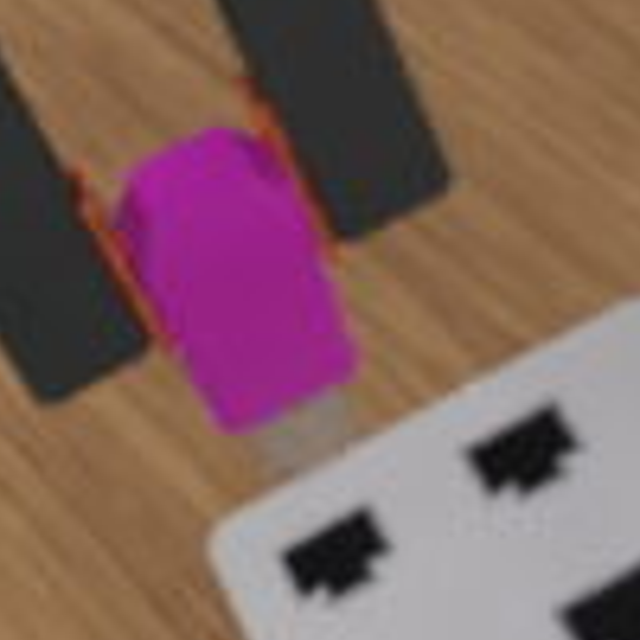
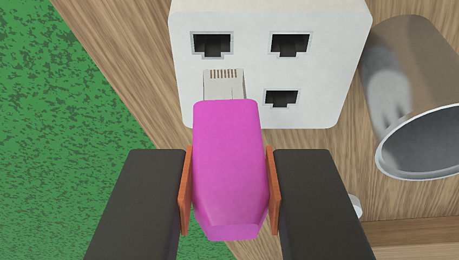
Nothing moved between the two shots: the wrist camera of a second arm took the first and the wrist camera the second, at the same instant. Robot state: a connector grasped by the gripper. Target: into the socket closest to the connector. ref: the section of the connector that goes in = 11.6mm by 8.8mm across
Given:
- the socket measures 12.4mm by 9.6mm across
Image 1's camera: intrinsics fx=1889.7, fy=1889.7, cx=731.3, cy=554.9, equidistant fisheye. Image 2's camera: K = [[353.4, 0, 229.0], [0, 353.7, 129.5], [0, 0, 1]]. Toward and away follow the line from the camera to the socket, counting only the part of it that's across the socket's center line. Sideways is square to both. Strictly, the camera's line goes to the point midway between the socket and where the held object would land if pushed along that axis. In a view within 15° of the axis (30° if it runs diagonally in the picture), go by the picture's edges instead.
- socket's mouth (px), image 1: x=333, y=552
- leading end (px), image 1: x=306, y=437
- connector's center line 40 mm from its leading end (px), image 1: x=212, y=224
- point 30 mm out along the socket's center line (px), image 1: x=257, y=428
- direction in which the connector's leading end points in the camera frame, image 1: [0.04, 0.46, 0.89]
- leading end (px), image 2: x=223, y=77
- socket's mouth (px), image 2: x=212, y=43
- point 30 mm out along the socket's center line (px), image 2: x=208, y=107
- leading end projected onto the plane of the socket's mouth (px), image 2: x=223, y=36
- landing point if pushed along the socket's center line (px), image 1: x=353, y=519
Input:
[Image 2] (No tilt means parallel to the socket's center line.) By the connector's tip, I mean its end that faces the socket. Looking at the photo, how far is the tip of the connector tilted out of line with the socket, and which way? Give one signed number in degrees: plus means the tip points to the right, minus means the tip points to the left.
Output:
-3°
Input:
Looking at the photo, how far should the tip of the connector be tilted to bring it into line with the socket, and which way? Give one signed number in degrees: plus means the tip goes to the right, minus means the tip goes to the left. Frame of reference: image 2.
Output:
3°
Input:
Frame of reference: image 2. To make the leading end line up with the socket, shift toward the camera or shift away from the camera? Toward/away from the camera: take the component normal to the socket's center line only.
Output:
away
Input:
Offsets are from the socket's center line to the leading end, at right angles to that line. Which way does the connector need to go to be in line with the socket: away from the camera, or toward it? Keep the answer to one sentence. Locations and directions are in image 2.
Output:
It needs to go away from the camera.
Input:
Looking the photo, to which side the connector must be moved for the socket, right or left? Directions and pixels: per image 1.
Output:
Left
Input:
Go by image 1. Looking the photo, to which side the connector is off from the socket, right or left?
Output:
Right
